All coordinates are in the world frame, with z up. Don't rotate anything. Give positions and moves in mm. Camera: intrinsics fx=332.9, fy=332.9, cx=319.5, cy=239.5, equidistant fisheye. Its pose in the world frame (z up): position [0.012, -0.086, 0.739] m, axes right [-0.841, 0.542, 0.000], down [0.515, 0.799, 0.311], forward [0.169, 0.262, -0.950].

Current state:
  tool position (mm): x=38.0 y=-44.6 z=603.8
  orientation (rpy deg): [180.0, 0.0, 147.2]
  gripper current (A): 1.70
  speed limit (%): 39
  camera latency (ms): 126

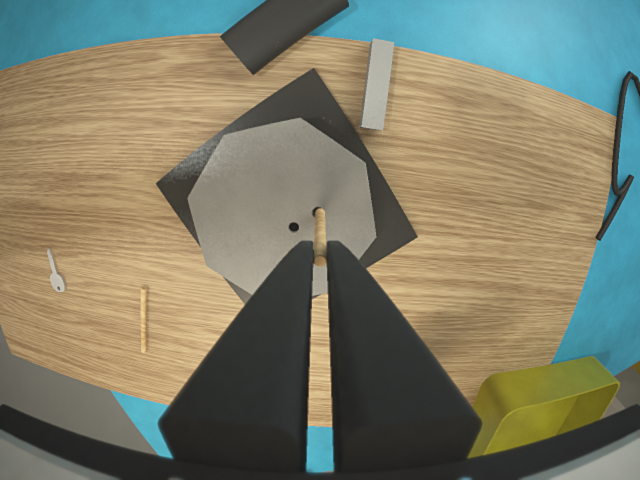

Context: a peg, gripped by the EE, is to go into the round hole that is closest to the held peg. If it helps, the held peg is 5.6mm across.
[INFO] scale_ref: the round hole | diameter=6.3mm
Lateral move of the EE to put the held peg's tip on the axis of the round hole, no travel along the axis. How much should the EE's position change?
x=1.4 y=-0.9 z=0.0
